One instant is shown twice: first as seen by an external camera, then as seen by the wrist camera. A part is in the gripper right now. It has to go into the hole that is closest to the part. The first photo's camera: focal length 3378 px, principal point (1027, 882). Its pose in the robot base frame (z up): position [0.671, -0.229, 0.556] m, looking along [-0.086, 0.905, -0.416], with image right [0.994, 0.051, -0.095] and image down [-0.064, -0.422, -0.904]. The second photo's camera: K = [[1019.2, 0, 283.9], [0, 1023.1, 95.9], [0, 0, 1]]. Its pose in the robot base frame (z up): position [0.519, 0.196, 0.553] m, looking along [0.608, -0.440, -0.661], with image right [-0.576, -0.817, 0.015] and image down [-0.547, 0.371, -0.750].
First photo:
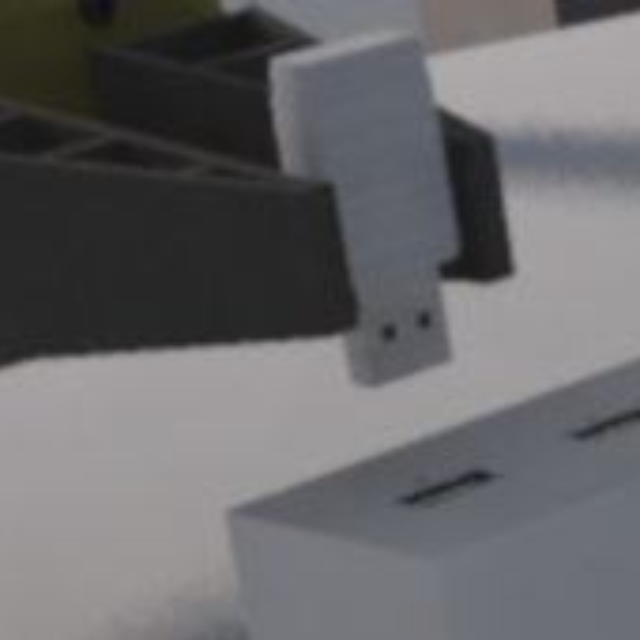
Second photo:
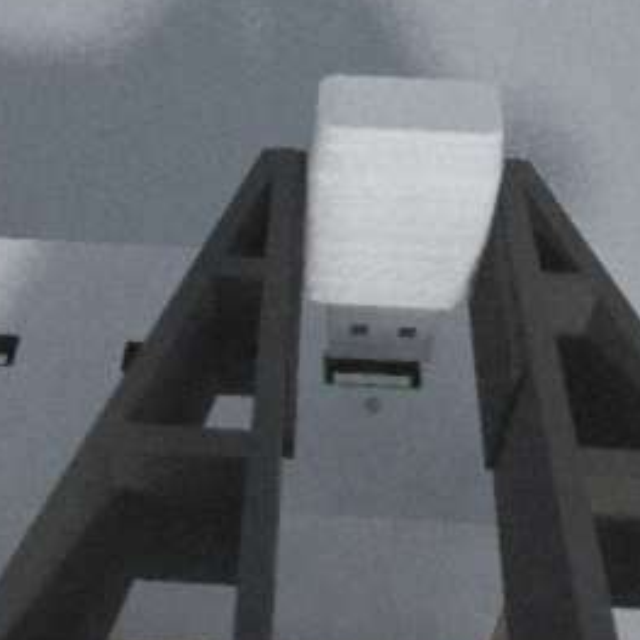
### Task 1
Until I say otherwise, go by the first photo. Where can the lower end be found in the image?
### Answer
(402, 372)

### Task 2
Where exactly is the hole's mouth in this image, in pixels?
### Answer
(449, 488)

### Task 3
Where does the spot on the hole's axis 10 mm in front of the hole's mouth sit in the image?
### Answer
(435, 405)

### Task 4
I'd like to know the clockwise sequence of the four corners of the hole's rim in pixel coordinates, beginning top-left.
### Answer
(395, 501), (476, 470), (503, 476), (422, 507)

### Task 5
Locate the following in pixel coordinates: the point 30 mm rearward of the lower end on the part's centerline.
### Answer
(356, 113)

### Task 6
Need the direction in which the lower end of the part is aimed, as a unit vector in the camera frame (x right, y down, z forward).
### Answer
[0.09, 0.90, 0.42]

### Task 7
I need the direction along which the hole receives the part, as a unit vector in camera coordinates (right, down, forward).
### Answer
[0.09, 0.90, 0.42]

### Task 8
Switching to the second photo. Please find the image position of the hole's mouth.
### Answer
(372, 369)

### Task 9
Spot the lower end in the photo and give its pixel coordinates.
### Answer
(378, 344)

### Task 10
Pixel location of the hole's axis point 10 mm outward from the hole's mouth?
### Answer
(378, 322)

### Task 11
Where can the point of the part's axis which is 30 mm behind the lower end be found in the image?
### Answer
(402, 160)

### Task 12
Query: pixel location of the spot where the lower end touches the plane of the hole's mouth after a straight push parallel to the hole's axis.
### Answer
(370, 407)

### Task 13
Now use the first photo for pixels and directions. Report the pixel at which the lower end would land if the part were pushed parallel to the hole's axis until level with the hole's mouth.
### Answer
(421, 481)

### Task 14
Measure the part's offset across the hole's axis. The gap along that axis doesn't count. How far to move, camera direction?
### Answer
4.5 mm toward the camera.
